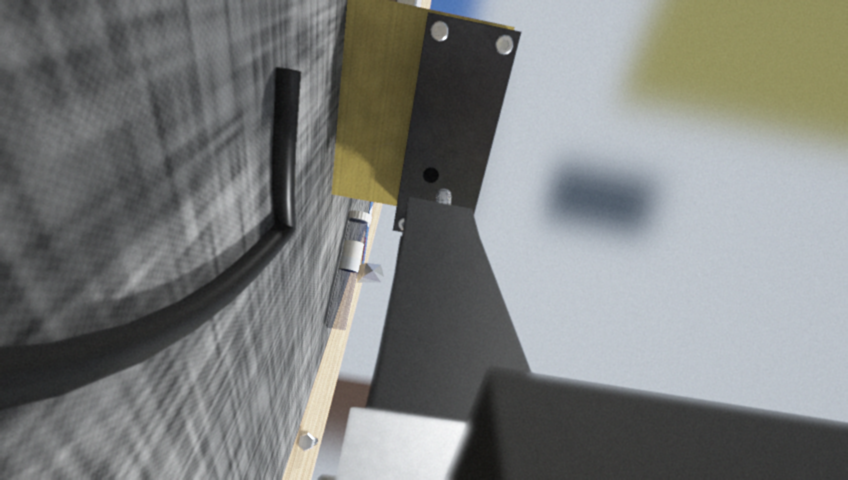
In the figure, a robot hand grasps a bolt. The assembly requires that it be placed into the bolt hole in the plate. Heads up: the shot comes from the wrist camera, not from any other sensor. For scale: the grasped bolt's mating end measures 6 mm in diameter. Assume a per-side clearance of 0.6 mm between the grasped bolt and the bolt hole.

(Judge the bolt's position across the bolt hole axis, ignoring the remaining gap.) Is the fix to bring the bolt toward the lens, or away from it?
Toward the lens, 1.3 mm.
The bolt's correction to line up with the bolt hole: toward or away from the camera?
Toward
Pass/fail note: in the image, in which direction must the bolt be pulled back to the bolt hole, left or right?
Left
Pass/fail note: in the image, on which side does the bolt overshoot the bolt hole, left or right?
Right
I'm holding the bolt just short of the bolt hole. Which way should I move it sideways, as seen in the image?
Left.
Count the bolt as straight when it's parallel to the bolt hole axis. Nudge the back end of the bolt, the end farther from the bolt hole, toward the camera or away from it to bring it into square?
Away from it
